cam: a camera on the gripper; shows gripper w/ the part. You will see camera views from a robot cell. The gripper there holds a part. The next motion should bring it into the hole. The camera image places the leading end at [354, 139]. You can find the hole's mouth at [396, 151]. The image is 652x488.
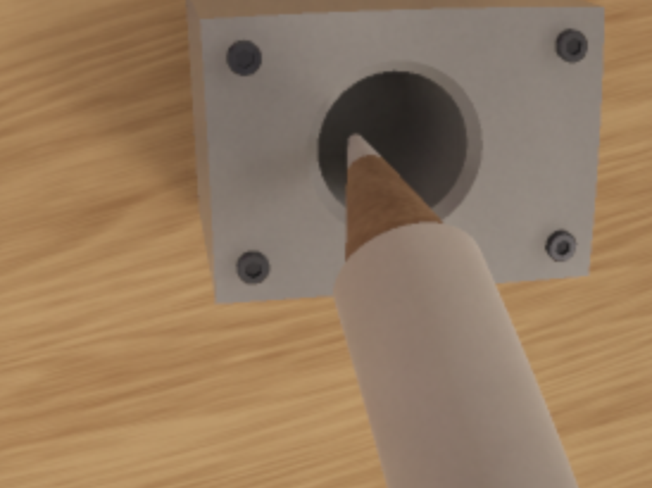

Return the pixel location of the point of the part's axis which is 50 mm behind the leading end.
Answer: [465, 439]
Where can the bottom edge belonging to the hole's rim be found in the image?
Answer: [390, 225]
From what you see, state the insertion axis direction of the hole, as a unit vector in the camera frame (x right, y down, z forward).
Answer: [0.02, -0.36, 0.93]
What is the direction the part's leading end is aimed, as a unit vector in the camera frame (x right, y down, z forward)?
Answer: [-0.07, -0.71, 0.70]
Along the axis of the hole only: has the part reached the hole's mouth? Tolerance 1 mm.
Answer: Yes
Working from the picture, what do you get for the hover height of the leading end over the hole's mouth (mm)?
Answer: 0.5 mm
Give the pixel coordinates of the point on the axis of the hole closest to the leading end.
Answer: [397, 152]
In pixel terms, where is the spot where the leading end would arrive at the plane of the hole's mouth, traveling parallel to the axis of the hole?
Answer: [353, 139]
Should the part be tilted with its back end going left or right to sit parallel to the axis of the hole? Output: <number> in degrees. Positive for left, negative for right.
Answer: 5.1
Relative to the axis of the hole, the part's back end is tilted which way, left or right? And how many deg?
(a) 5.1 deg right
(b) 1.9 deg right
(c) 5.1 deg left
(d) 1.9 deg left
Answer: a
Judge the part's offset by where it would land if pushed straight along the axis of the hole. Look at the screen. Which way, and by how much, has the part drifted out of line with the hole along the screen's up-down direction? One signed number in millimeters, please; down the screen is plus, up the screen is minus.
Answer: -1.6 mm
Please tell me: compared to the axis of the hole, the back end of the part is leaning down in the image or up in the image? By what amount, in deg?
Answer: Down, 23.6 deg
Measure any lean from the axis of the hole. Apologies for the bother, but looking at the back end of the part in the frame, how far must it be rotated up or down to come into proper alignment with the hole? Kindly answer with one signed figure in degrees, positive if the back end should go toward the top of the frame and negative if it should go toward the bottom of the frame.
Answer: +23.6°
